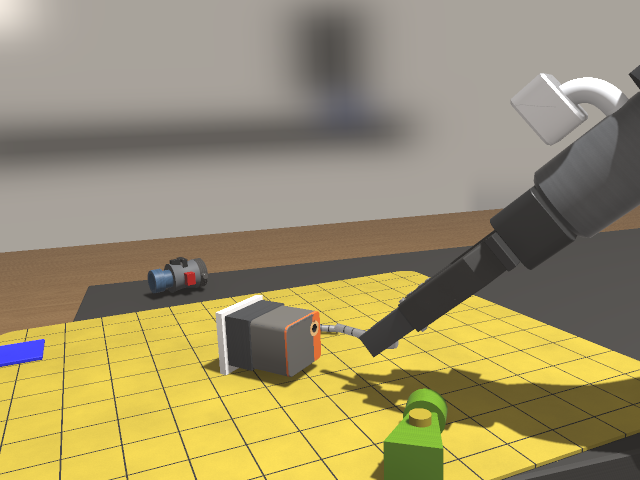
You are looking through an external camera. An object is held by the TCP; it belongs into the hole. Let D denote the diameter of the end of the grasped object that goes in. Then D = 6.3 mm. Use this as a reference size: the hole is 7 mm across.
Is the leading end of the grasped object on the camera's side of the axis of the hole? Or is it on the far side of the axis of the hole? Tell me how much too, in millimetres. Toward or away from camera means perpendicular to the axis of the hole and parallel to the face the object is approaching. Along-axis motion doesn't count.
camera's side, 1.9 mm

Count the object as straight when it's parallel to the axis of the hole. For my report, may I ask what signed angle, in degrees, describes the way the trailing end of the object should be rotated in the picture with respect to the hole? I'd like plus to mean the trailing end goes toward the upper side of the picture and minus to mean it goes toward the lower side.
+4.7°

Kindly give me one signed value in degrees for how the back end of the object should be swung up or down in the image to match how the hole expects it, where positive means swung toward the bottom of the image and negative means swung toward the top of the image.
-4.7°

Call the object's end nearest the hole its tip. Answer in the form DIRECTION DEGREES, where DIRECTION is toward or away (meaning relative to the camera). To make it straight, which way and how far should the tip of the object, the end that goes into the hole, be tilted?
toward 6.2
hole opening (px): (314, 328)
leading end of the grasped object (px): (336, 327)
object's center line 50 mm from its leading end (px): (391, 342)
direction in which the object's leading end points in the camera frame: [-0.77, -0.13, 0.62]

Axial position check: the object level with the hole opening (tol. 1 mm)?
no
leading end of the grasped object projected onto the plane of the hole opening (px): (314, 323)
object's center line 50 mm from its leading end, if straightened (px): (396, 337)
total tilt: 7.7°
